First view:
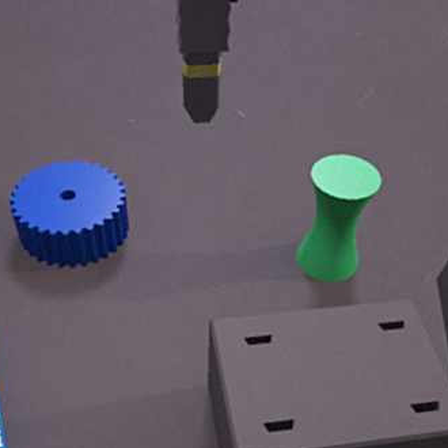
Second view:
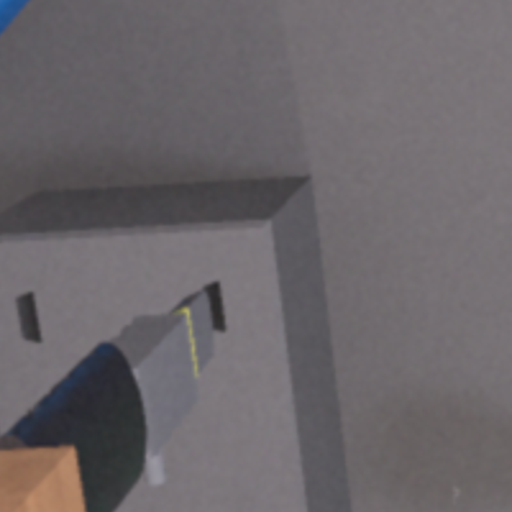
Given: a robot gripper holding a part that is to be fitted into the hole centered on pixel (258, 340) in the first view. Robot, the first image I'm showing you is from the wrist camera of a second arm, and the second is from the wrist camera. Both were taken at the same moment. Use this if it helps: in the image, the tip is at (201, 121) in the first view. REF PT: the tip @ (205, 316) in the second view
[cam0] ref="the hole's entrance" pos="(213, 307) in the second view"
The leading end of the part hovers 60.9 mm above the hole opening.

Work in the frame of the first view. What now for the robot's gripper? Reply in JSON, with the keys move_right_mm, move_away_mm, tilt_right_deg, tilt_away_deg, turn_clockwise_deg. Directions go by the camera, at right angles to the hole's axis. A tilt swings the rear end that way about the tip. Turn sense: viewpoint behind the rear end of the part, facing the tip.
{"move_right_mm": 17.3, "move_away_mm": -11.7, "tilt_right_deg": 0, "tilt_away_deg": 0, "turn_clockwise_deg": 0}
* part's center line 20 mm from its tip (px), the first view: (202, 29)
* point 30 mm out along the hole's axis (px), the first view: (268, 265)
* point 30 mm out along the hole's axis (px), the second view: (161, 366)
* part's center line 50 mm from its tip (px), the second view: (68, 469)
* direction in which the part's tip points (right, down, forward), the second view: [-0.01, -0.30, 0.95]
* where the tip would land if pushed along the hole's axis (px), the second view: (303, 206)
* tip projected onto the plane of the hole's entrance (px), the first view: (200, 304)
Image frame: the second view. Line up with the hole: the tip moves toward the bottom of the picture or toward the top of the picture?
down
